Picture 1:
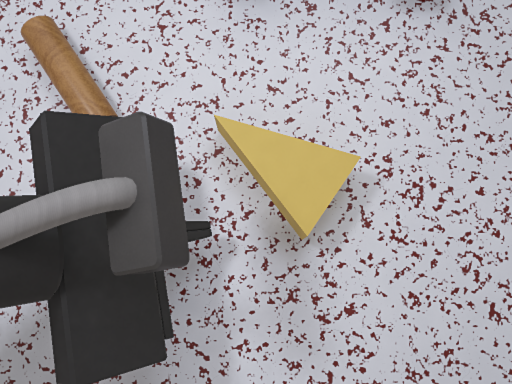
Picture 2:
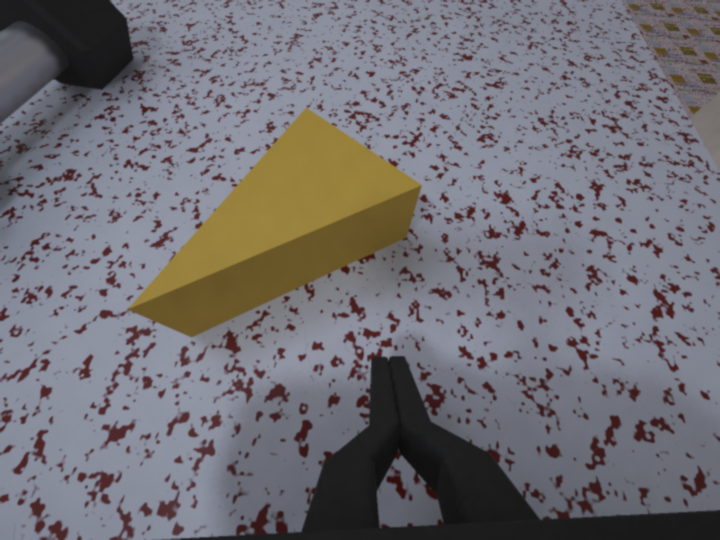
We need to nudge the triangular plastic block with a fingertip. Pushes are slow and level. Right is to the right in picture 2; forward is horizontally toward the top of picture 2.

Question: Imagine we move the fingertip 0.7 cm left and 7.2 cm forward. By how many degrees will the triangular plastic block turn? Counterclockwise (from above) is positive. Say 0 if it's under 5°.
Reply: 25
